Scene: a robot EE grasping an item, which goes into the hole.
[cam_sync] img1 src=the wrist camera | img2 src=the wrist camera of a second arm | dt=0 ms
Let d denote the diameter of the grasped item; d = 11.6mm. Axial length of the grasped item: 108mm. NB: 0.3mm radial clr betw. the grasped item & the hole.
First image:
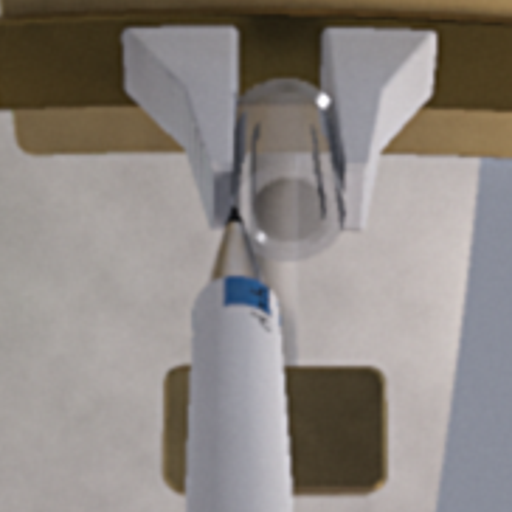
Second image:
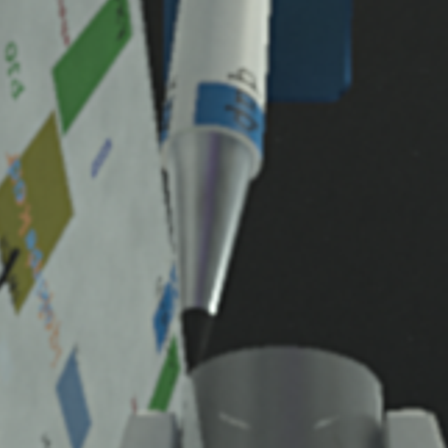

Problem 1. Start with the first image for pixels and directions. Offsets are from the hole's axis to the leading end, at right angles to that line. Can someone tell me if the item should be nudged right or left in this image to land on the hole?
It should be nudged right.

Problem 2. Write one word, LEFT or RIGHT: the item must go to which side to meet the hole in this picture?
RIGHT

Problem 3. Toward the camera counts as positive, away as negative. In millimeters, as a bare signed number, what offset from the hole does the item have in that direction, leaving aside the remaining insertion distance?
3.0

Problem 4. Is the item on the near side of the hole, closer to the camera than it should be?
Yes

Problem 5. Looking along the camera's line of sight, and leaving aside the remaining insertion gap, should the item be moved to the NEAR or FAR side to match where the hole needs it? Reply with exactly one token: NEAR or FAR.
FAR
